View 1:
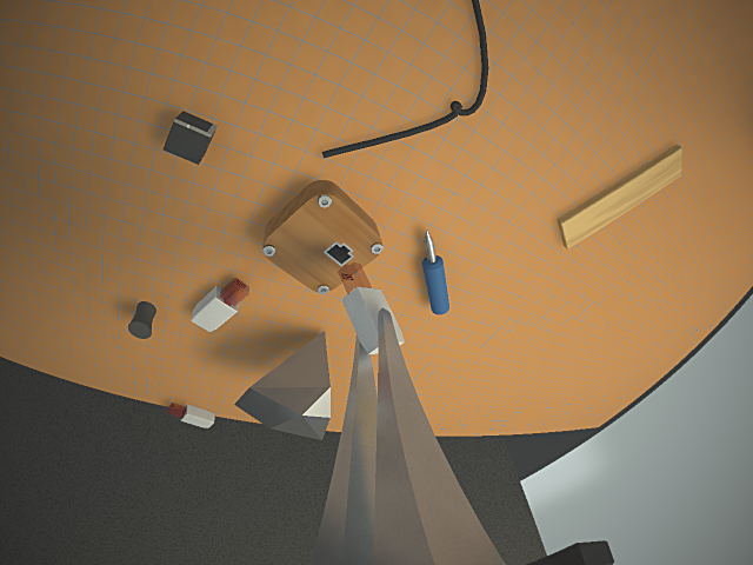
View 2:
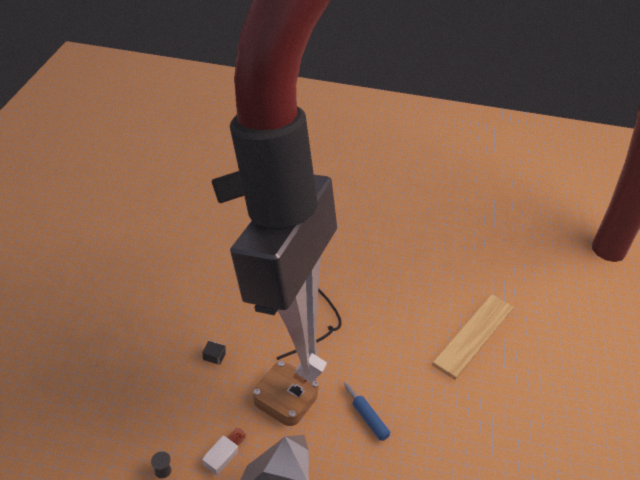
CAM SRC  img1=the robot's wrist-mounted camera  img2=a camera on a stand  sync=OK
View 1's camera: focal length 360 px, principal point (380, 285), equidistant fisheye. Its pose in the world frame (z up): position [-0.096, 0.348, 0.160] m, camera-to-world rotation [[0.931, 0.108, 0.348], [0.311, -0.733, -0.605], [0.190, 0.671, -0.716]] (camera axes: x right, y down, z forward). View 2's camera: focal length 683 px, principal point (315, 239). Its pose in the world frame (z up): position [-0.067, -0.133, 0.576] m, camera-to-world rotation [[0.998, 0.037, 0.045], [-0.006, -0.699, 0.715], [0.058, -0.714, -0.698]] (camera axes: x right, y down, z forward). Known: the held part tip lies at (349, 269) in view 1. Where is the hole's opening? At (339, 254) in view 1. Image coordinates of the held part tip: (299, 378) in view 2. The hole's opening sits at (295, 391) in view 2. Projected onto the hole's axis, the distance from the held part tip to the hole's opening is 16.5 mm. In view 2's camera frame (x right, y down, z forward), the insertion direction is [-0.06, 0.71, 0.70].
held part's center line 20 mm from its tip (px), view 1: (365, 302)
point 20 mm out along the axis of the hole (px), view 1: (343, 278)
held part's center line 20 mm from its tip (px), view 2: (307, 371)
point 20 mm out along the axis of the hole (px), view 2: (296, 379)
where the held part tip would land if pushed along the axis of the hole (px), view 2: (298, 387)
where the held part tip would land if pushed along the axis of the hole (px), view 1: (345, 249)
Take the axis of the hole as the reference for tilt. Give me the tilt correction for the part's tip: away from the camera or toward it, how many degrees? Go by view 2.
Toward the camera, 13°
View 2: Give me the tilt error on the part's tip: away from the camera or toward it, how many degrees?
Away from the camera, 13°
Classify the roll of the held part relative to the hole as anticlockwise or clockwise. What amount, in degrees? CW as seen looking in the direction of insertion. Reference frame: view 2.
11° anticlockwise
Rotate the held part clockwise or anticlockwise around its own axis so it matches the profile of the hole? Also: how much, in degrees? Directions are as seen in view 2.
11° clockwise
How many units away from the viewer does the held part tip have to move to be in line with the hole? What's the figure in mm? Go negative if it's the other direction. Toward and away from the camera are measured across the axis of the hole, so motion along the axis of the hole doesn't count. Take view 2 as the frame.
-4.0
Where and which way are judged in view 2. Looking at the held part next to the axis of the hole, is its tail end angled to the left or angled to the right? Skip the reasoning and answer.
right
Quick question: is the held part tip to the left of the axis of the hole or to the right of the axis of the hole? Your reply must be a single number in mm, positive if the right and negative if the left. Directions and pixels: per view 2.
2.6
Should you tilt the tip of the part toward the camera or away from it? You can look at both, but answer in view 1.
away
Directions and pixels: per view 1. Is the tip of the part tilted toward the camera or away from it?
toward
